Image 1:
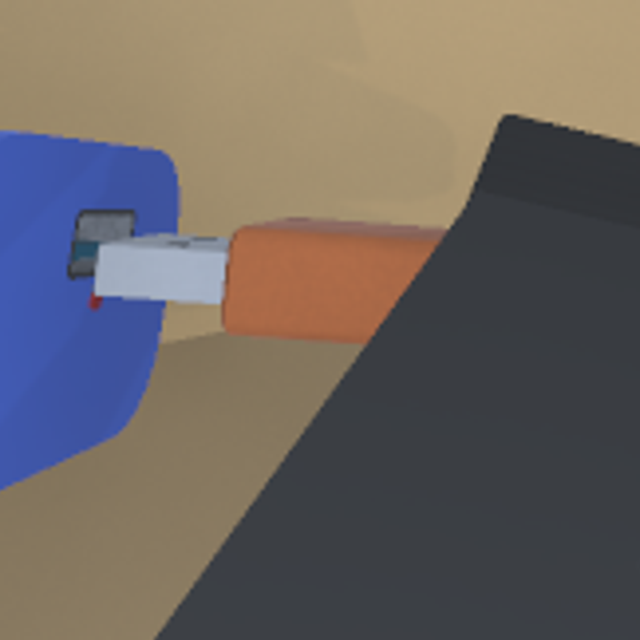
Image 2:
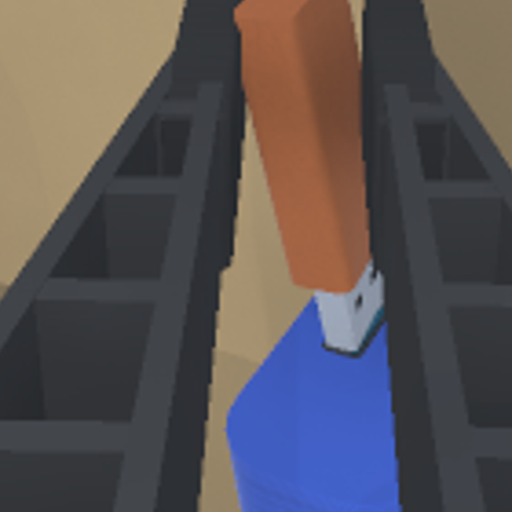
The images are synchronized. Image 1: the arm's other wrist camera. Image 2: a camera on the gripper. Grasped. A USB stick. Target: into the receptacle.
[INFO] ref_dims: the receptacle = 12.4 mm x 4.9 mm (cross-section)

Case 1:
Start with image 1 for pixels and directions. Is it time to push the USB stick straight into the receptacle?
Not yet. Tilt the USB stick's tail end 5° farther from the camera, pivoting on its tip. Twist it 3° clockwise, as seen from its tail end. Shift the USB stick 2 mm up in the image and 3 mm farther from the camera. Then push it straight in.

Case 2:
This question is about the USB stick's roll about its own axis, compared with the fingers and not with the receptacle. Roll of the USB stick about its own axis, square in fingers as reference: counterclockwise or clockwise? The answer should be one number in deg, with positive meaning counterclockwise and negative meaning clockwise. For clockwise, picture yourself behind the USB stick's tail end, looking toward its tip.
-25

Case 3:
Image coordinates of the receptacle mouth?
[103, 242]

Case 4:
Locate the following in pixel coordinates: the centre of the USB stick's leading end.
[127, 262]

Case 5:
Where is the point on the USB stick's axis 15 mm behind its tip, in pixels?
[291, 274]

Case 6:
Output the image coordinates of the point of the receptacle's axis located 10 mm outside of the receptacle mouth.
[212, 252]

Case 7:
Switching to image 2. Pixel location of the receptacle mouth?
[361, 321]

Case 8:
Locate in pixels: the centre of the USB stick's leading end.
[358, 317]

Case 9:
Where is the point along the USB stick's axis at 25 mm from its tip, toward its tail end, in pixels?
[326, 172]

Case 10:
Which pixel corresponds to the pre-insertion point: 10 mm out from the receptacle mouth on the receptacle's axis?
[353, 263]

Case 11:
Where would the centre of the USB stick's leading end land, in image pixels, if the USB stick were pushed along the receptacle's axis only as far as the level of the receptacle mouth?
[361, 338]

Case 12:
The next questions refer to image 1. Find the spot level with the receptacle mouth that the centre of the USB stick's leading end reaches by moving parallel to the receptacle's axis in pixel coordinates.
[87, 258]

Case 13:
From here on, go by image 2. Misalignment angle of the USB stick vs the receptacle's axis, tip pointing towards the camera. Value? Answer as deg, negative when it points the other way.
-4

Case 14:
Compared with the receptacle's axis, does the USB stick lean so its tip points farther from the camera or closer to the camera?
Farther

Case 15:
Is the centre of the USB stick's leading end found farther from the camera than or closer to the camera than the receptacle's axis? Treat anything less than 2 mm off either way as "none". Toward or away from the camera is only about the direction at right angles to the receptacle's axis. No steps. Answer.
Closer

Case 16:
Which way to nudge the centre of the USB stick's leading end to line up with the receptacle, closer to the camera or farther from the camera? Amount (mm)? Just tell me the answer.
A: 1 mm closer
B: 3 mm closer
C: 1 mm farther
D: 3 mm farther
D
